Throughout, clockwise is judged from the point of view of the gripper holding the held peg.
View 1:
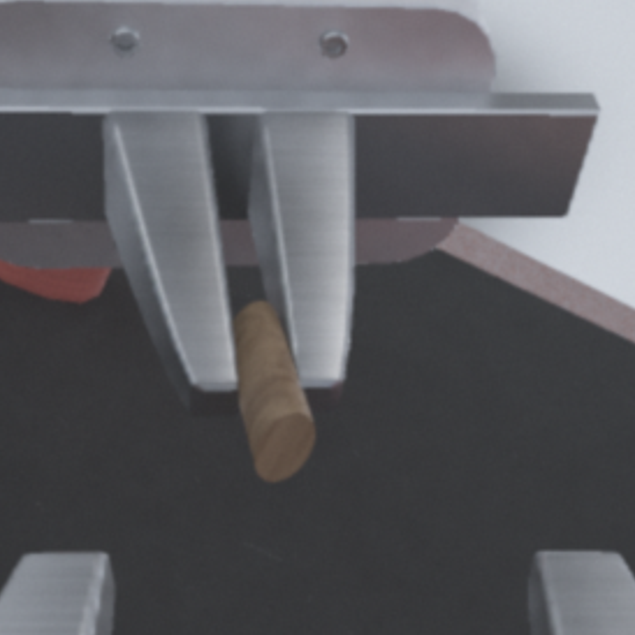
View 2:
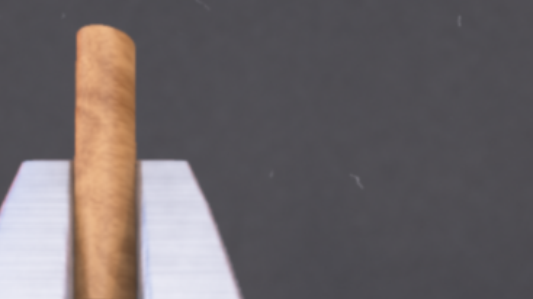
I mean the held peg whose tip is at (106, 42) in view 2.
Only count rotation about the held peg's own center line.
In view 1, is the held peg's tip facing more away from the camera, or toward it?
Toward
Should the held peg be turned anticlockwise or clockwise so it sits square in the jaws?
Clockwise
